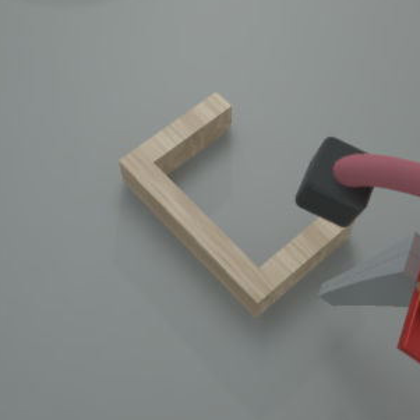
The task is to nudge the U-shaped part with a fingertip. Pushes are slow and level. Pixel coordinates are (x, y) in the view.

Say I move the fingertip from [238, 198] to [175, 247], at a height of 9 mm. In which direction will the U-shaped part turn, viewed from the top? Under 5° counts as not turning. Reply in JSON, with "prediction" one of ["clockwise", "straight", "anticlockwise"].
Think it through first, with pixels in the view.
In the view, it goes mostly left.
The center of mass is at [220, 210].
The push's line passes through the center of mass.
Pushing left, through the center of mass, slides it with almost no turn.
Answer: {"prediction": "straight"}
